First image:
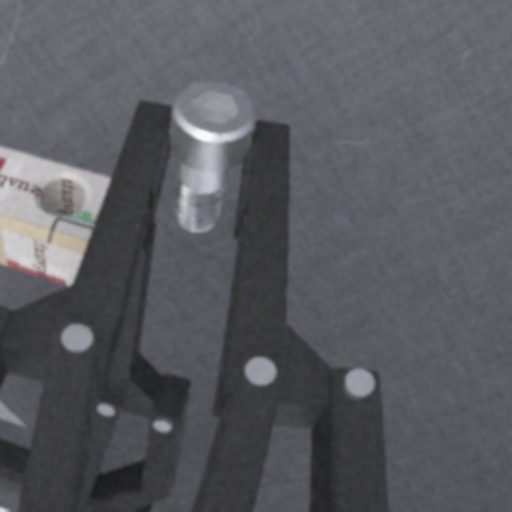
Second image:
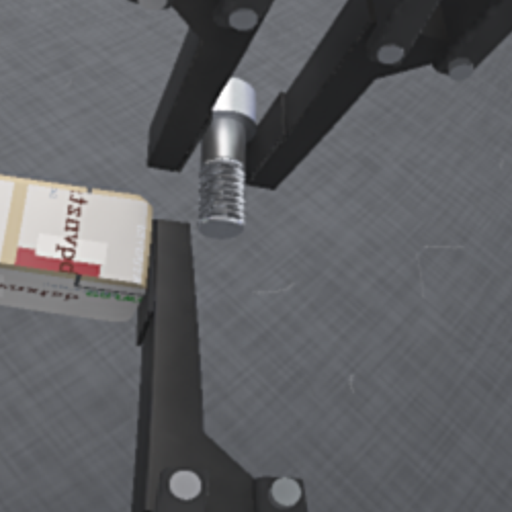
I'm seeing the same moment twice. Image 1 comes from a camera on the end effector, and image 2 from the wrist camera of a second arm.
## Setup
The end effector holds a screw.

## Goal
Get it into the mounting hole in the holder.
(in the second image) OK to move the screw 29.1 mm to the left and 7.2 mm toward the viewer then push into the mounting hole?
Yes. It's already straight, so go ahead.
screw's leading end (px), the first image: [196, 214]
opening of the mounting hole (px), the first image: [62, 193]
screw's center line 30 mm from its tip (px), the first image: [212, 121]
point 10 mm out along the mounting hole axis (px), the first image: [61, 165]
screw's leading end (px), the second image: [220, 229]
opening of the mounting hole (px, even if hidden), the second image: [76, 211]
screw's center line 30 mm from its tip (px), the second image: [222, 108]
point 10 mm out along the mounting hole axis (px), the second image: [82, 167]
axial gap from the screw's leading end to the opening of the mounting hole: 1.7 mm
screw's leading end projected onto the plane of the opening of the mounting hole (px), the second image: [220, 237]
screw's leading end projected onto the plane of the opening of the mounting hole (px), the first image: [195, 219]
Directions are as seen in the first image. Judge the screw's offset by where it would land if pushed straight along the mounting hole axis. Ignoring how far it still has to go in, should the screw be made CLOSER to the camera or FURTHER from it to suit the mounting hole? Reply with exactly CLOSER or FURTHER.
FURTHER
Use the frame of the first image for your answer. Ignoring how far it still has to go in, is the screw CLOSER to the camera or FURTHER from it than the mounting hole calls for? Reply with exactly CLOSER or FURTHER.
CLOSER
